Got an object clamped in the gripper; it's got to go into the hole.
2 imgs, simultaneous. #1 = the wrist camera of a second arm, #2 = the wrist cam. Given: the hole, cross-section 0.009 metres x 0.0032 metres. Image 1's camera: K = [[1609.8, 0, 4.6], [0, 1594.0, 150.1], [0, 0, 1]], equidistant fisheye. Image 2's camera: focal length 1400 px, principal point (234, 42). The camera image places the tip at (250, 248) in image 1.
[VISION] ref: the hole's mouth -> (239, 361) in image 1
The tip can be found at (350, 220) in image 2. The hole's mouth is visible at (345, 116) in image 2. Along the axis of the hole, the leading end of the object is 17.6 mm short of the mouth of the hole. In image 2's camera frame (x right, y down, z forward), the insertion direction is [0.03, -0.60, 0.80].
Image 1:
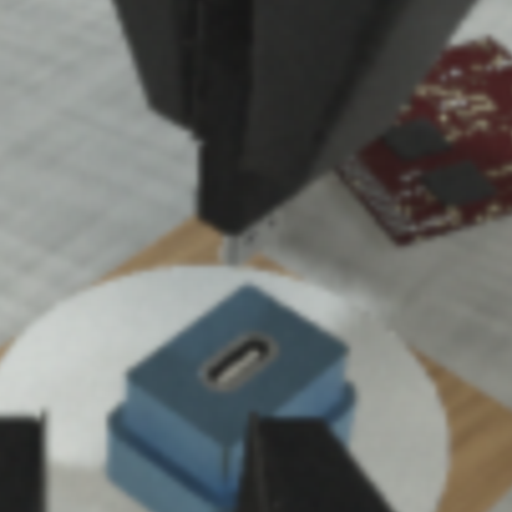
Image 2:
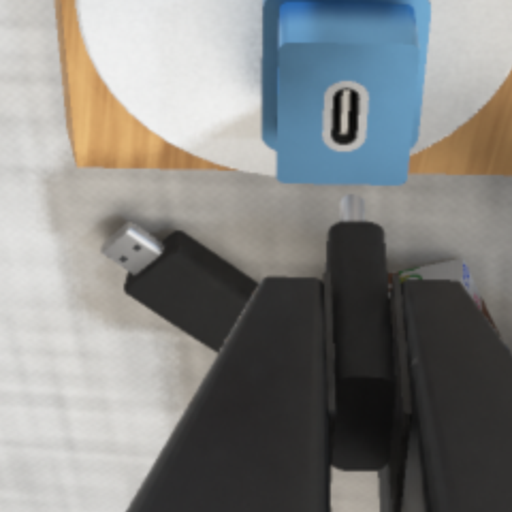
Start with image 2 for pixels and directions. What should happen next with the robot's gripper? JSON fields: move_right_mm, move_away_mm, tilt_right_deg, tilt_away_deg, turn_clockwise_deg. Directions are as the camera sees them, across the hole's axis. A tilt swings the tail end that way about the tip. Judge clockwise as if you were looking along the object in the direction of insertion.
{"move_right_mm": 0.0, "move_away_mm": 0.0, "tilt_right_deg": 0, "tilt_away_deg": 0, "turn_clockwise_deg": 0}
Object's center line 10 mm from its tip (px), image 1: (257, 176)
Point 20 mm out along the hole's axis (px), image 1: (251, 231)
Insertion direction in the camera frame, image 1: [0.03, 0.78, 0.62]
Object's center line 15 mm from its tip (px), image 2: (356, 324)
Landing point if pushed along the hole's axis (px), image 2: (345, 116)
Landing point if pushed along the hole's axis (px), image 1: (239, 361)
